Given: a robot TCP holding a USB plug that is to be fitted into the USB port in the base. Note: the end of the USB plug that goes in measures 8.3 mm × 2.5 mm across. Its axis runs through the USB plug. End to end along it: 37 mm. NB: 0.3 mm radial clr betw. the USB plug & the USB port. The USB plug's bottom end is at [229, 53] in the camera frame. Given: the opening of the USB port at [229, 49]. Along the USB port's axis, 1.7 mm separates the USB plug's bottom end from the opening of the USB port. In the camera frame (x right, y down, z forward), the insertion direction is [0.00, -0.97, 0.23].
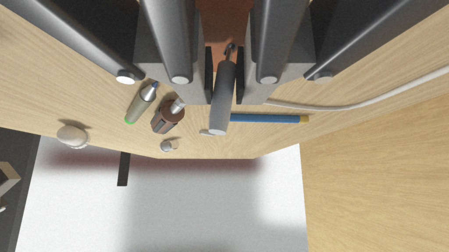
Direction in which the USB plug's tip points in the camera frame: [0.14, -0.95, 0.27]
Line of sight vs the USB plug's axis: 53.7 degrees
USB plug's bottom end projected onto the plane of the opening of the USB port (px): [229, 49]
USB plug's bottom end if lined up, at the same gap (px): [229, 53]

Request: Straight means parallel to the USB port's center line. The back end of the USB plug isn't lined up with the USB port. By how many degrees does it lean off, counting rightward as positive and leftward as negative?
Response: -8.0°

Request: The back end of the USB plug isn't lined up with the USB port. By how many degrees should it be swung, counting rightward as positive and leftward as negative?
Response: +8.0°

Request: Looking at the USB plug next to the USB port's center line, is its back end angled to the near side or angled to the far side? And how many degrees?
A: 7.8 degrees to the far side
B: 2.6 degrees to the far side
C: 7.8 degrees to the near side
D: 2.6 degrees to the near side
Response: D

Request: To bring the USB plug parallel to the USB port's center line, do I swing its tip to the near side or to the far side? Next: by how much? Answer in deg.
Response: Near side, 2.6 degrees

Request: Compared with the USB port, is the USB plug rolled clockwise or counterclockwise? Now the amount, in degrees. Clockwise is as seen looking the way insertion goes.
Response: Counterclockwise, 17.0 degrees

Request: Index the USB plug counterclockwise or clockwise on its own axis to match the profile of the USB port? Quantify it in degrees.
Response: Clockwise, 17.0 degrees
